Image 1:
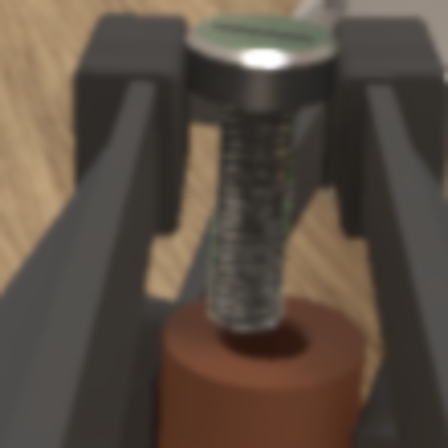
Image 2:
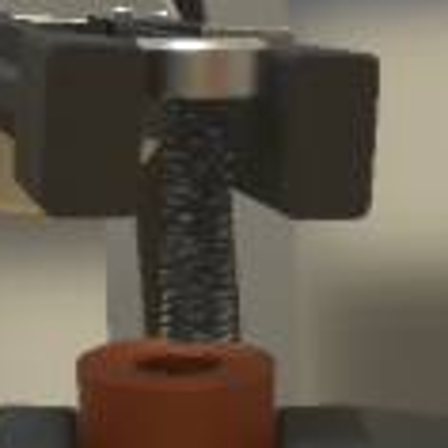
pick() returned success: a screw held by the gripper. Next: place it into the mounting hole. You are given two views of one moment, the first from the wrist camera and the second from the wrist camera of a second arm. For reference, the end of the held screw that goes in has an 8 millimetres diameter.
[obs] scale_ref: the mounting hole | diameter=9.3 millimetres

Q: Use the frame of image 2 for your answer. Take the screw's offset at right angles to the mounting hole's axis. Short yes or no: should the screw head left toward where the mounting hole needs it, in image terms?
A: Yes
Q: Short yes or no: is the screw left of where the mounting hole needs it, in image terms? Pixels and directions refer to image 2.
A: No
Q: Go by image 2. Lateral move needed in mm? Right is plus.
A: -2 mm
